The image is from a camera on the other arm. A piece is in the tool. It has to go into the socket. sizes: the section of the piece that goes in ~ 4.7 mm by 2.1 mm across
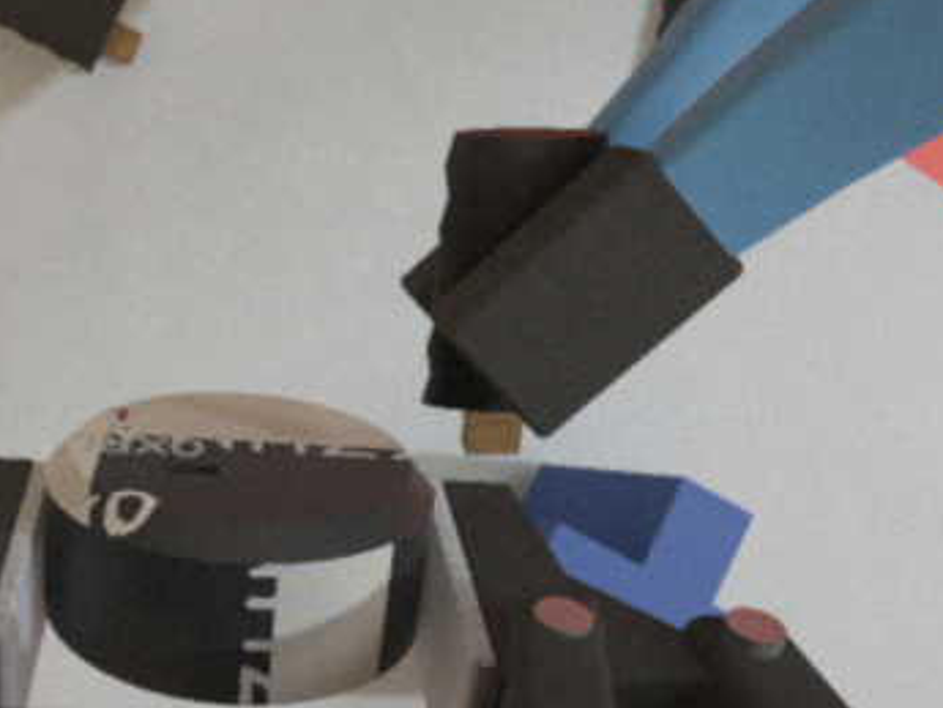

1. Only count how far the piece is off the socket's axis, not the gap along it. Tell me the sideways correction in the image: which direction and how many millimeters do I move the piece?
Left, 26 mm
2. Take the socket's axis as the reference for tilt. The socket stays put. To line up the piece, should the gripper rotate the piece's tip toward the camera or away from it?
Rotate the tip 5° toward the camera.
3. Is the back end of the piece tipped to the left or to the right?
left
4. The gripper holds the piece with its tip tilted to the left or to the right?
The tip is tilted to the right.
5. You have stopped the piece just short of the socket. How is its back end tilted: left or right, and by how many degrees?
Left, 2°
